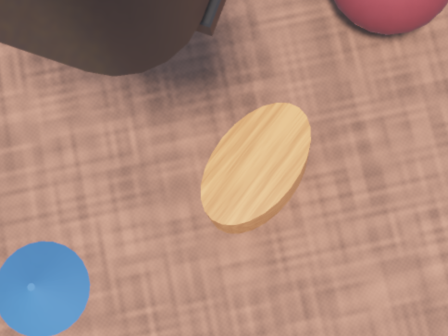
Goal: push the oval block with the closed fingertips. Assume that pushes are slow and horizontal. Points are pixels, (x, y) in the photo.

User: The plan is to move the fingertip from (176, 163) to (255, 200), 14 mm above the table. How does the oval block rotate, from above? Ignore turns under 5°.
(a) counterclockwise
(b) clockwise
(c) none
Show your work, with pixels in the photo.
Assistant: In the photo, it goes mostly right.
The center of mass is at (257, 170).
The push's line passes below the center of mass.
Pushing right, below the center of mass, turns it counterclockwise.
Answer: a
